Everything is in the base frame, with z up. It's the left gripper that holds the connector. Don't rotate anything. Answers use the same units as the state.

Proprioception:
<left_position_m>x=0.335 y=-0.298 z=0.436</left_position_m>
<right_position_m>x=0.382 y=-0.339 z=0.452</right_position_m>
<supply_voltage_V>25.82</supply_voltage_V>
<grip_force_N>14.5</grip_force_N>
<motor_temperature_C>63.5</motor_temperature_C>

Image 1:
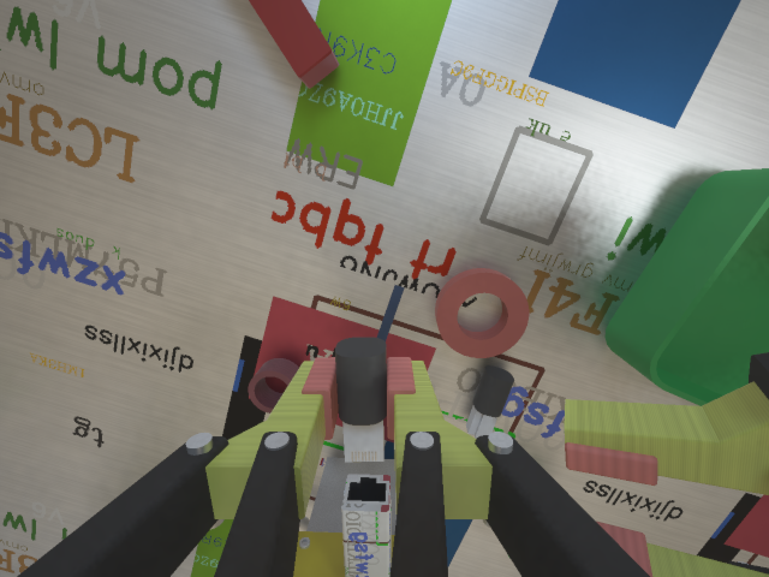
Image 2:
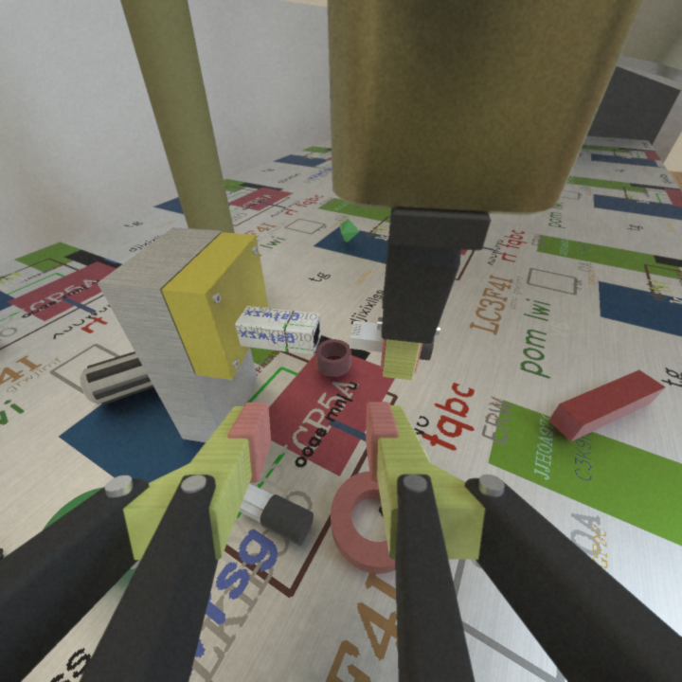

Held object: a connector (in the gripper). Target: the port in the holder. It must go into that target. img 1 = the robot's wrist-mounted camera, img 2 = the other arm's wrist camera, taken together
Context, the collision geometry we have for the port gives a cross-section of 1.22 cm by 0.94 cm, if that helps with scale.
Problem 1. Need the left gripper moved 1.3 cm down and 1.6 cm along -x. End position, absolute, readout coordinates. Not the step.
x=0.319 y=-0.298 z=0.423
